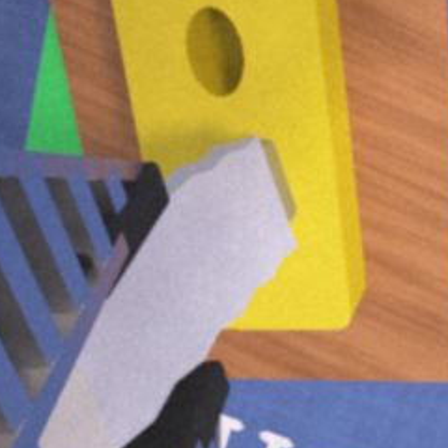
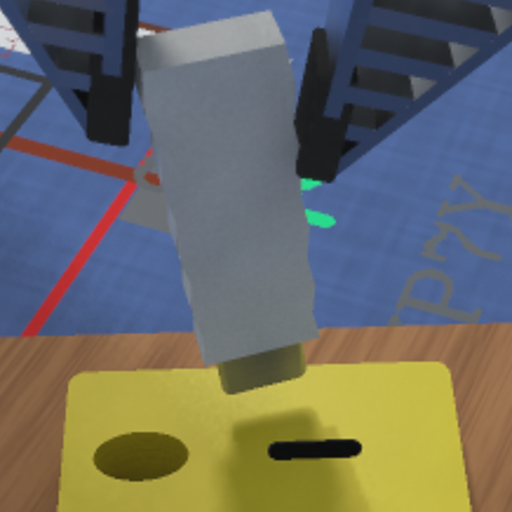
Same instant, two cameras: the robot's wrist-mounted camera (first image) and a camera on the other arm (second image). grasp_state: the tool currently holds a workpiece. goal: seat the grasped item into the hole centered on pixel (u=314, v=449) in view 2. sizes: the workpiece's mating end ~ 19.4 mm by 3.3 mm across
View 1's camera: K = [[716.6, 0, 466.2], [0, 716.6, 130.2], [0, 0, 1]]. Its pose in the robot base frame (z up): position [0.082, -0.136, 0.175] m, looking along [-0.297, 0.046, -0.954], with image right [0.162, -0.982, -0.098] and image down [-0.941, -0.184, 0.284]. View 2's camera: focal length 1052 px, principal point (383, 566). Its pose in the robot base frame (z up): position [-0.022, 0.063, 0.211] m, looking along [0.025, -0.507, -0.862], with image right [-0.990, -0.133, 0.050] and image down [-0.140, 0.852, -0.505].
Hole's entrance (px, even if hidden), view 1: (239, 208)
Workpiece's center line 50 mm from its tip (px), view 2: (234, 199)
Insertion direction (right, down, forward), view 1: [0.10, -0.28, 0.95]
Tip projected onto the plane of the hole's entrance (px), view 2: (266, 401)
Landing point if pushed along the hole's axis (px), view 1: (290, 167)
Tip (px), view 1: (279, 177)
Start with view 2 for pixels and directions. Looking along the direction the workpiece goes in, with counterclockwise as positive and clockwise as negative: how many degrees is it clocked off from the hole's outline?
13°
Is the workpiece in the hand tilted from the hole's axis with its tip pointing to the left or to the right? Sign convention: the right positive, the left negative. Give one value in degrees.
4
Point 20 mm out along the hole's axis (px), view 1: (202, 244)
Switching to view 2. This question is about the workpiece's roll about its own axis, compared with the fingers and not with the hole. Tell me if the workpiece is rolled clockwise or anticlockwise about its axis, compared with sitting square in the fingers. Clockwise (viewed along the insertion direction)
Anticlockwise
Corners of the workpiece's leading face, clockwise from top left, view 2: (223, 385), (301, 366), (305, 376), (227, 396)
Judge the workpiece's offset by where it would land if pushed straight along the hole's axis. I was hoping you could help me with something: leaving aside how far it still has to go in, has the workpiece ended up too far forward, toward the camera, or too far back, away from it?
back
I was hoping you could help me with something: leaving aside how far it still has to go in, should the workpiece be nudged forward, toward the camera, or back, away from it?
forward
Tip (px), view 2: (264, 381)
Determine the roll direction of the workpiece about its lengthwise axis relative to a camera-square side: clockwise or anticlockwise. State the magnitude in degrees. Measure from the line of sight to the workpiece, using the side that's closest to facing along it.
Anticlockwise, 7°
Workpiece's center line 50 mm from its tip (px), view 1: (172, 267)
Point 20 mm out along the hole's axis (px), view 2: (314, 391)
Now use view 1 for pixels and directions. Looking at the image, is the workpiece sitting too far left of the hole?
No
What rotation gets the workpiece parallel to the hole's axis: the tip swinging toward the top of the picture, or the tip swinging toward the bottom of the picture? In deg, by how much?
Up, 4°
